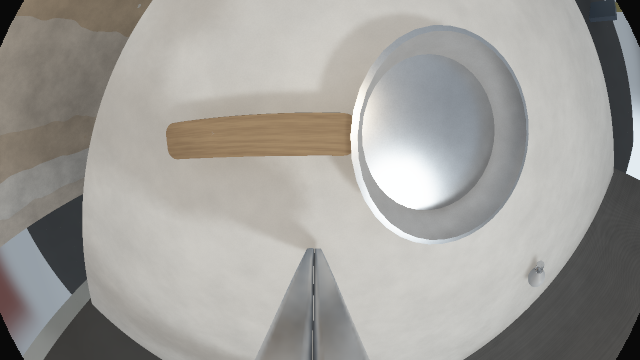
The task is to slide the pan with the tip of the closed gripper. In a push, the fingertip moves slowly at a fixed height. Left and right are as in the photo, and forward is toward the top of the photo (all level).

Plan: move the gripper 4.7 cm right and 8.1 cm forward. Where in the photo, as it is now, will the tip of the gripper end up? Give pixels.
(386, 144)

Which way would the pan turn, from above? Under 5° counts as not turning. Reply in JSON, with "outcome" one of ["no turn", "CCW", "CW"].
{"outcome": "CW"}
